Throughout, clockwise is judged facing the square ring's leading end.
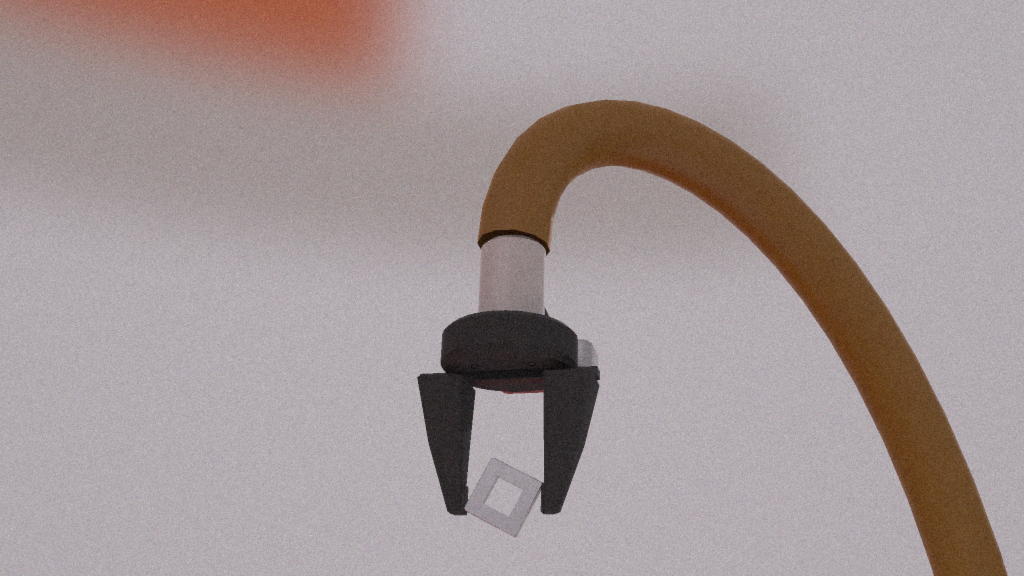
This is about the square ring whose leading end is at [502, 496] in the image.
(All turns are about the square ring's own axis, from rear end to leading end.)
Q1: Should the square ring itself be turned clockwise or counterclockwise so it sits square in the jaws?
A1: Counterclockwise

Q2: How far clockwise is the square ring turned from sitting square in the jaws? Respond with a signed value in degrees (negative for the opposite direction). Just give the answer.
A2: 27
